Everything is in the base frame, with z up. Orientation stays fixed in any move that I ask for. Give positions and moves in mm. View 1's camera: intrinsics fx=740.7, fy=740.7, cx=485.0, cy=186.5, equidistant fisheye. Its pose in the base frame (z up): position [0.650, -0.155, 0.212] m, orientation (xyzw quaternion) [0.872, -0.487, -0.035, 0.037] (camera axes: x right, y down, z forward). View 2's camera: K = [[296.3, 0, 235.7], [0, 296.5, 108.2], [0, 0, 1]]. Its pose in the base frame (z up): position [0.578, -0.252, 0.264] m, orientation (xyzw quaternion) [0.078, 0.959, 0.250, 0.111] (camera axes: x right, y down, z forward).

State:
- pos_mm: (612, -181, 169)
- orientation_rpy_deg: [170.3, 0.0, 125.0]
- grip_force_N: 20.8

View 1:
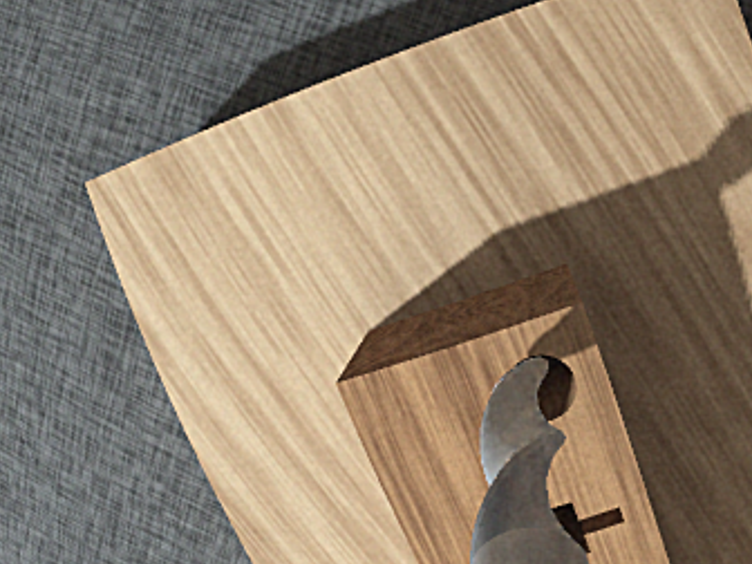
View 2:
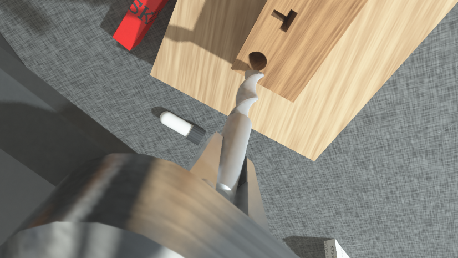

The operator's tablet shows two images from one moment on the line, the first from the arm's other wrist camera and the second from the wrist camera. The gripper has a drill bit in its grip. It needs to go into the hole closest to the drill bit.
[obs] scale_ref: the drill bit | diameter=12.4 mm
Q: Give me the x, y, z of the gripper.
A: (612, -181, 169)

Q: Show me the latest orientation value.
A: [170.3, 0.0, 125.0]
